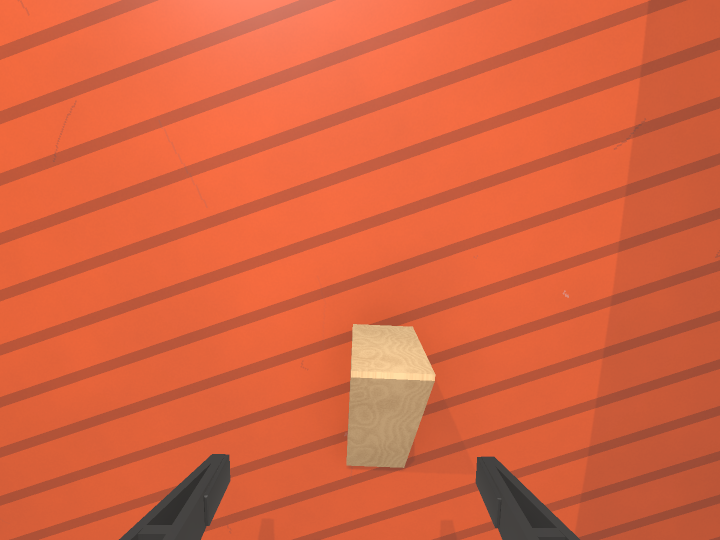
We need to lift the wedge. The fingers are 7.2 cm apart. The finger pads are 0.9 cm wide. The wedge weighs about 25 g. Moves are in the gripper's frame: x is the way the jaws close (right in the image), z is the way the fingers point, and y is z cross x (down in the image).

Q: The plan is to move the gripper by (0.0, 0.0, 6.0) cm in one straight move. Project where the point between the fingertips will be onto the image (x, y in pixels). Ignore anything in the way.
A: (354, 381)

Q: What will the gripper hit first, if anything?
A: The table

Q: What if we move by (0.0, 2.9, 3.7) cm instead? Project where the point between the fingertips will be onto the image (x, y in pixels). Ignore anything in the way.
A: (353, 475)

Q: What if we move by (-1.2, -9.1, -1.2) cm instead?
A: (304, 138)

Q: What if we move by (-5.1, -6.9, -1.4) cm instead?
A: (138, 233)
